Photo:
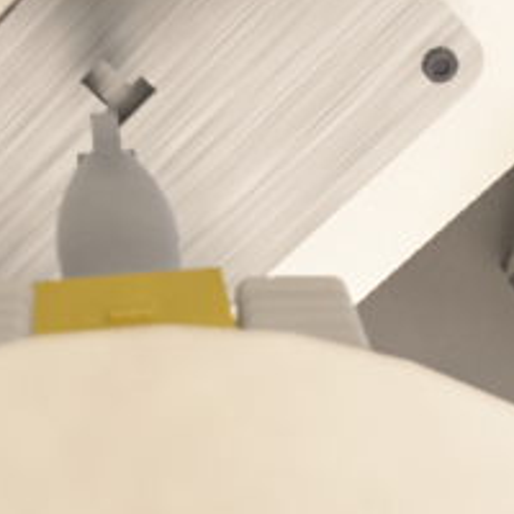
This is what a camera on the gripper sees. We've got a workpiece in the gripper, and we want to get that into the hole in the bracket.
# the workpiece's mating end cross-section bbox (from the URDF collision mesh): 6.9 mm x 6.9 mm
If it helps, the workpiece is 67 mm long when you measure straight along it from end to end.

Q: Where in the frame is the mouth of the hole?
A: (113, 91)

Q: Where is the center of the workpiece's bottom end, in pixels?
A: (105, 139)

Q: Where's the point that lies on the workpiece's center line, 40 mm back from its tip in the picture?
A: (124, 289)

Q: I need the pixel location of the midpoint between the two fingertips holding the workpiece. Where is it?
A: (135, 358)

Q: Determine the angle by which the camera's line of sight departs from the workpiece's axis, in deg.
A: 20.3°

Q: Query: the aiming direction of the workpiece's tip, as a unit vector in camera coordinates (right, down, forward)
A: [-0.07, -0.48, 0.87]

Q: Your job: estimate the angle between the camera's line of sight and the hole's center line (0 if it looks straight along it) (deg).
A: 17.5°

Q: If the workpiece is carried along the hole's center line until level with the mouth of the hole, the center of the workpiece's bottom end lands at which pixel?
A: (102, 96)

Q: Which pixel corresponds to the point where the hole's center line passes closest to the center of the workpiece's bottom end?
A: (117, 133)

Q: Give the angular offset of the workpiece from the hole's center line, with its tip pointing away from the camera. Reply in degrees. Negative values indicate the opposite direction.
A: -1.0

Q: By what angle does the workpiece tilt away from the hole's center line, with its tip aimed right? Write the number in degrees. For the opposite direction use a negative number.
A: -1.2

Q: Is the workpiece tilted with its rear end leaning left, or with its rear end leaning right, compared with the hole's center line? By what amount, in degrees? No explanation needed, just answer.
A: Right, 1.2°

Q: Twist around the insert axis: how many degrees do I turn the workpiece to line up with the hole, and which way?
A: 42.2°, counterclockwise

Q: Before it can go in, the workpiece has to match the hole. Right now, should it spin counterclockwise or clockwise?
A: counterclockwise

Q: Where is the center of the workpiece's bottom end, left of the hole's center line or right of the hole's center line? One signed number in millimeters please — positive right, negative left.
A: -1.5

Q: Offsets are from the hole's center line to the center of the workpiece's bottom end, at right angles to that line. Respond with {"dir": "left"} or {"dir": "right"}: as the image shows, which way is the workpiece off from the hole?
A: {"dir": "left"}

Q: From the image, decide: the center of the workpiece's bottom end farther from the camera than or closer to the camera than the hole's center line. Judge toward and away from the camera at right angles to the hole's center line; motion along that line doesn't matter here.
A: Farther

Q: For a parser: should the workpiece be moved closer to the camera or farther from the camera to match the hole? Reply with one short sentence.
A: It should be moved closer to the camera.
